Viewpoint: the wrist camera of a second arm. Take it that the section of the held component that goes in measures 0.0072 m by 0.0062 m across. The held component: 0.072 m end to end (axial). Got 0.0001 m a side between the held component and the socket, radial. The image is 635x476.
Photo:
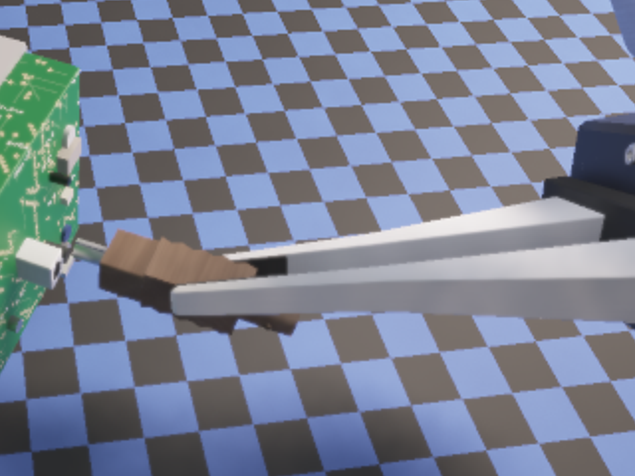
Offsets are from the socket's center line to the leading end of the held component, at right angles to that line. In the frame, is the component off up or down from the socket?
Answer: up
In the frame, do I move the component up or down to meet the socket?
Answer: down
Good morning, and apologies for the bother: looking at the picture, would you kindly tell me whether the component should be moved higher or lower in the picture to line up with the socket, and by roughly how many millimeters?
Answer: Lower, by 8.5 mm
